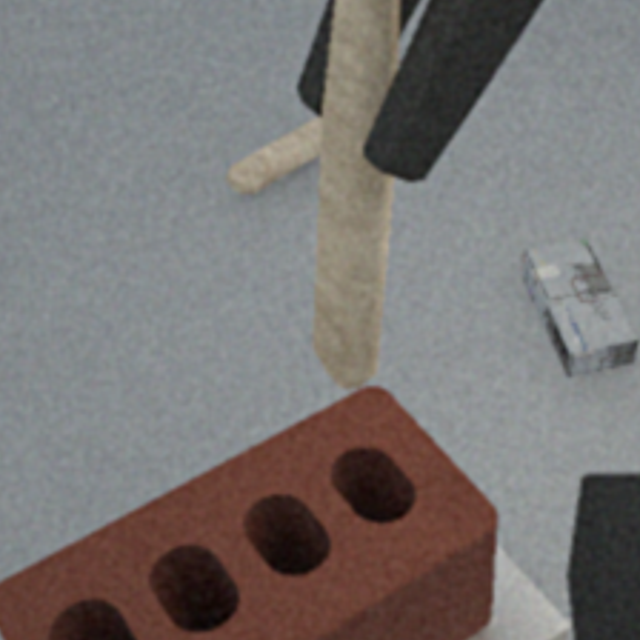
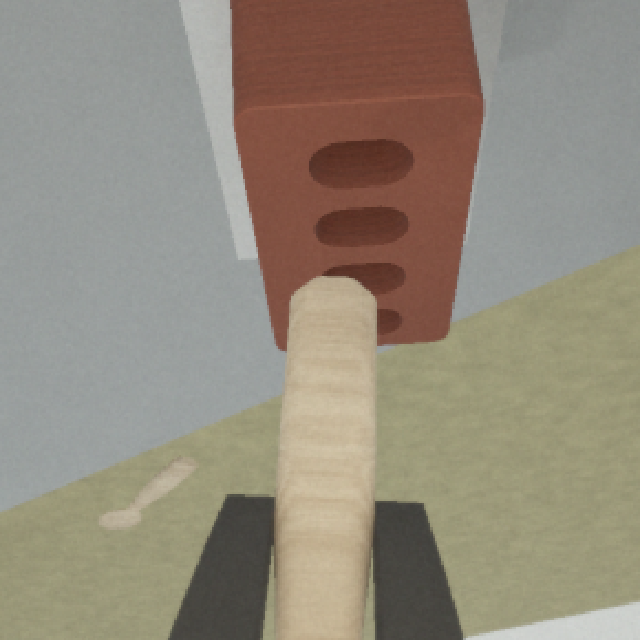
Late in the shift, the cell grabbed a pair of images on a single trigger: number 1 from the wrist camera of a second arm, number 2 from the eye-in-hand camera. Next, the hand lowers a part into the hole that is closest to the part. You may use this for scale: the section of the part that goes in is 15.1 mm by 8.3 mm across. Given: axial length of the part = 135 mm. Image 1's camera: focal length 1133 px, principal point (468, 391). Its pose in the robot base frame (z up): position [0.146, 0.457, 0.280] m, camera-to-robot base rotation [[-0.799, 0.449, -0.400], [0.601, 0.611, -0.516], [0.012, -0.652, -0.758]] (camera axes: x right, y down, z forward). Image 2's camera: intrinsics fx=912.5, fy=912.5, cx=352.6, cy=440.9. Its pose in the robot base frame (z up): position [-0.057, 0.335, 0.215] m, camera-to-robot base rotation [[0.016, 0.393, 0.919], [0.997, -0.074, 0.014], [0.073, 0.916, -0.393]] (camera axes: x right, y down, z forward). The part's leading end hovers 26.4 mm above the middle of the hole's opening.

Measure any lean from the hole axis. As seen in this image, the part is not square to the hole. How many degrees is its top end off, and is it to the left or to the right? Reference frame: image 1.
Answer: 8 degrees, to the right
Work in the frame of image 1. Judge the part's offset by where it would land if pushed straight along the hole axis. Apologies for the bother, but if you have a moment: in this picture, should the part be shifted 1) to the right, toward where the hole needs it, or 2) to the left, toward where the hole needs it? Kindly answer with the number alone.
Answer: 1
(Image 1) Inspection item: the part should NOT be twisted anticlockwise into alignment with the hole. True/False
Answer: False
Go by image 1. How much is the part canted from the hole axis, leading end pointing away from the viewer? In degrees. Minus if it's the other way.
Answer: -10
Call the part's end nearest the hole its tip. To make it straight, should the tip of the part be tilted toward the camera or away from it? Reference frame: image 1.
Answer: The tip should be tilted 10° away from the camera.
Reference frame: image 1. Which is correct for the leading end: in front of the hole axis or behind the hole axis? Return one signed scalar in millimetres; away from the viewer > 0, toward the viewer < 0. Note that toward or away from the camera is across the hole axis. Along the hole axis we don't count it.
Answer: 5.8
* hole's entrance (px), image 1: (372, 484)
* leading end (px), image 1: (343, 374)
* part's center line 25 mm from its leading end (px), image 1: (351, 256)
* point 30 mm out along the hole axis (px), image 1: (364, 383)
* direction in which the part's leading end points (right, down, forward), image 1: [-0.12, 0.78, 0.61]
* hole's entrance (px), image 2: (361, 164)
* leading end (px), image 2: (334, 286)
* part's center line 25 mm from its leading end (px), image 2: (329, 399)
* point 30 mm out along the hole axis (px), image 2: (374, 301)
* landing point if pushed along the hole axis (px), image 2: (325, 168)
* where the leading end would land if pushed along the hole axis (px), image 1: (353, 462)
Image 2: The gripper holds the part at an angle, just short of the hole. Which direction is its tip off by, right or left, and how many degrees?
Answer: Right, 5 degrees
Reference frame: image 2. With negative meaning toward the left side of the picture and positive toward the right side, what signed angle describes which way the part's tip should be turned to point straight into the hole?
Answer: -5°
